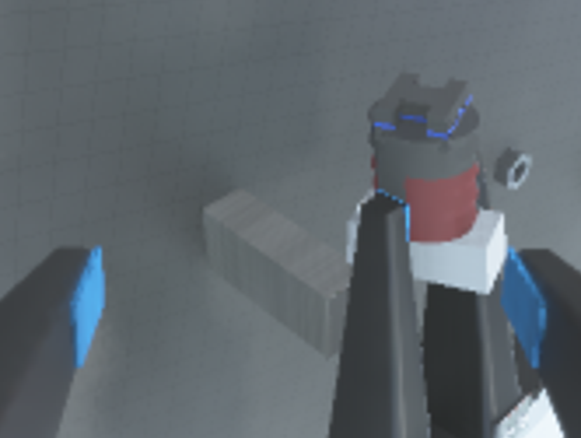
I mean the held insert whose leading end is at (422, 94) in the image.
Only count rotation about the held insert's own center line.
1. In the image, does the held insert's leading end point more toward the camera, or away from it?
Toward
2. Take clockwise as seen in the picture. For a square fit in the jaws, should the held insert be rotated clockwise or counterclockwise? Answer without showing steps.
Clockwise
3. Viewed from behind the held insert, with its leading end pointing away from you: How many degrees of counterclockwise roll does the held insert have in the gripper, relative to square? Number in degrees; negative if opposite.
-20
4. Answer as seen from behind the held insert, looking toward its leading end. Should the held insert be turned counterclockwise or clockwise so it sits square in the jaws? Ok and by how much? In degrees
Counterclockwise, 20°
